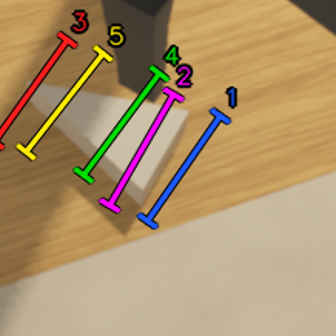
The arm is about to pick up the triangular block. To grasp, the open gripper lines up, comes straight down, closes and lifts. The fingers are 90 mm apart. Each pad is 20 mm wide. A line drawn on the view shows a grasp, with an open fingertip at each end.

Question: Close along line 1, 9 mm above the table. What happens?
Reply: The fingers miss it, and close on air.
